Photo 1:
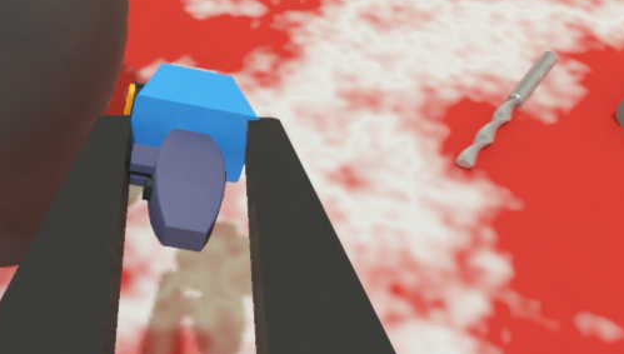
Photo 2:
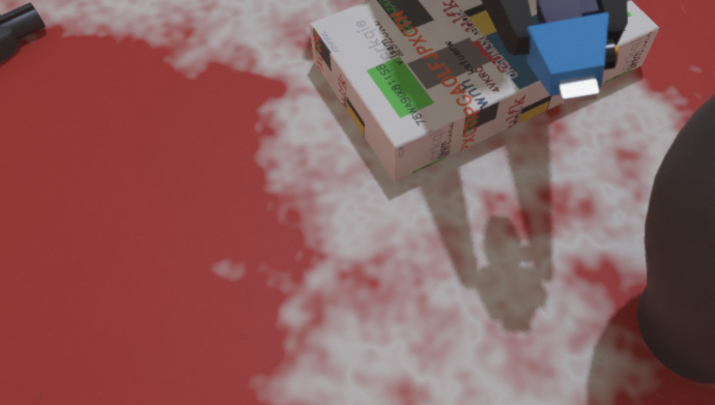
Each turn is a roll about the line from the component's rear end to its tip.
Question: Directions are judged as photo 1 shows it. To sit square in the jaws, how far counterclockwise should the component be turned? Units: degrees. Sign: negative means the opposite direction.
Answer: 11
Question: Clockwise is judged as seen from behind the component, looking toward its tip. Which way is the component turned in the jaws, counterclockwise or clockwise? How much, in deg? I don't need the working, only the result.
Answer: clockwise, 11°
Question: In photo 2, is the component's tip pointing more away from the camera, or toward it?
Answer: toward
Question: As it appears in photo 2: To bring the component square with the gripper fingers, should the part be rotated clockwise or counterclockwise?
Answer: clockwise
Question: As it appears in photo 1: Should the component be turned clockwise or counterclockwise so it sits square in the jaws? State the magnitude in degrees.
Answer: counterclockwise, 11°
